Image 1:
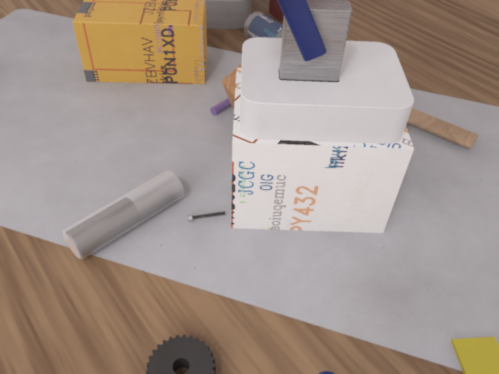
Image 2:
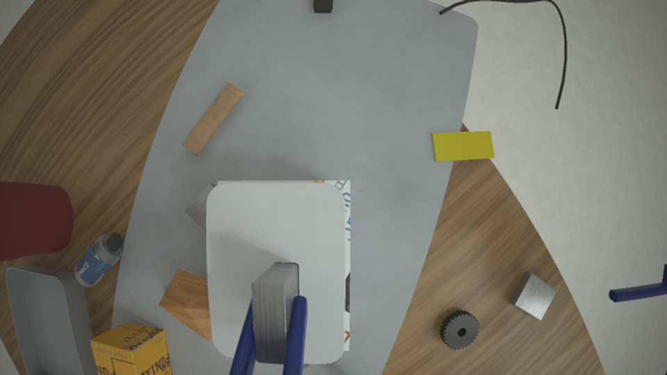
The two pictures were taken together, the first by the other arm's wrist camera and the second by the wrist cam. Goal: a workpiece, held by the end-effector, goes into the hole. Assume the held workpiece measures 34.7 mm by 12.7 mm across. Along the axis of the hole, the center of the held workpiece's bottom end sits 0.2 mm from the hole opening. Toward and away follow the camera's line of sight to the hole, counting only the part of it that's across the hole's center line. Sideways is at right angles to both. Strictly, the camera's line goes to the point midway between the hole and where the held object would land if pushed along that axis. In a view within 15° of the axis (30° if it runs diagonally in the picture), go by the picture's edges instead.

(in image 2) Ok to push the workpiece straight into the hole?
Yes. It's lined up and straight, so push it straight in.
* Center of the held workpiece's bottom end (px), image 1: (308, 74)
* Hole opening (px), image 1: (308, 75)
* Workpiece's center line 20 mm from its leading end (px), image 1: (312, 43)
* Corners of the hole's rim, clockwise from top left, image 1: (278, 67), (337, 70), (339, 82), (279, 80)
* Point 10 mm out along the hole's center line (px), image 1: (310, 59)
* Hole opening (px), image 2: (286, 295)
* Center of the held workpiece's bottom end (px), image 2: (285, 296)
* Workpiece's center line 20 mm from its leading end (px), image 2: (279, 307)
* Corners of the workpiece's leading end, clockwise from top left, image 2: (272, 262), (297, 263), (298, 327), (274, 326)
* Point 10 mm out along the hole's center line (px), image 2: (283, 301)
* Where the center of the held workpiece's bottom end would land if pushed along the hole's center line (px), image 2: (285, 295)
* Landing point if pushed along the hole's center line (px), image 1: (308, 74)
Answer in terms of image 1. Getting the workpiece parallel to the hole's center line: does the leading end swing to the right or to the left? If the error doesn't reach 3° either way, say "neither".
neither
